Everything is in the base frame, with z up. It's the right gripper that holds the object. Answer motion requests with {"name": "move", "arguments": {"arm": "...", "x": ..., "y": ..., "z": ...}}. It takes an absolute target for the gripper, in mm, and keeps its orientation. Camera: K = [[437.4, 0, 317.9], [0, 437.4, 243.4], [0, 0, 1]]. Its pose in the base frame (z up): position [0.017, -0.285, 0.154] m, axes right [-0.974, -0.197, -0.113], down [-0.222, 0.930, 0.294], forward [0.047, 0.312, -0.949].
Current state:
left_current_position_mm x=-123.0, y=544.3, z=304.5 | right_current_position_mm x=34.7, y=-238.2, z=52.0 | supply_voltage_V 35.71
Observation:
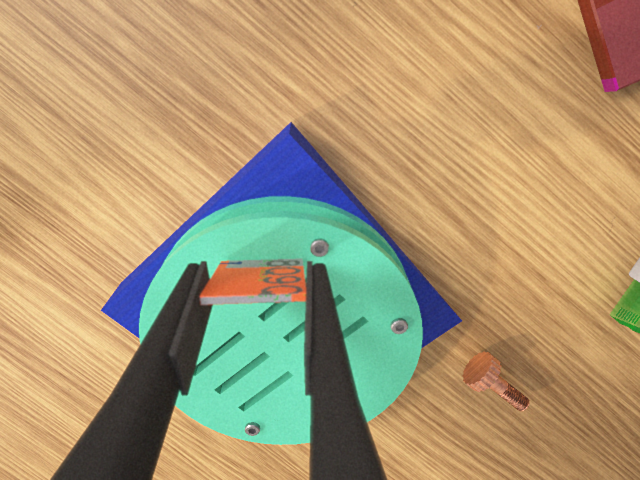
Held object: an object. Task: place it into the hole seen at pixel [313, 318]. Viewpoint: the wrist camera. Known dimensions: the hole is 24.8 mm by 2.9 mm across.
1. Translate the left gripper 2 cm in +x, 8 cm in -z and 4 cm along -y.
{"name": "move", "arguments": {"arm": "left", "x": -103.0, "y": 504.3, "z": 224.5}}

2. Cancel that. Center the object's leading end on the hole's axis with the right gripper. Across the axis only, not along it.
{"name": "move", "arguments": {"arm": "right", "x": 16.2, "y": -220.7, "z": 46.7}}
